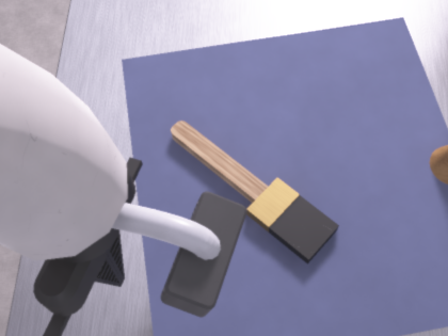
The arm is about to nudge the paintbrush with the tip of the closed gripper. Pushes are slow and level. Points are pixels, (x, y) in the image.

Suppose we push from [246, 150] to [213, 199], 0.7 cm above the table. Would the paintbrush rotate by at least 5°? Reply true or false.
true

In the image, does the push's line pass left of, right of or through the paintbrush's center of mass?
Left of it

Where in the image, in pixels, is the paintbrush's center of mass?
[259, 194]

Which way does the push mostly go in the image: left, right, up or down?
down
